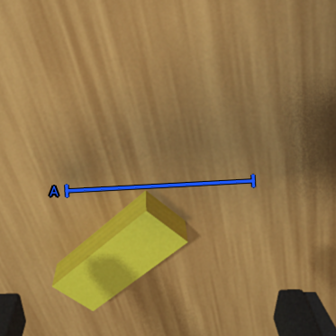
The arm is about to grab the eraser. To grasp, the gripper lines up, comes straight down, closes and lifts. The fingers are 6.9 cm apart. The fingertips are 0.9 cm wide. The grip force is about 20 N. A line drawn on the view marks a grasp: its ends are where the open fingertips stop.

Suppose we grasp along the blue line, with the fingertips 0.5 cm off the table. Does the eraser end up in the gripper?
No.
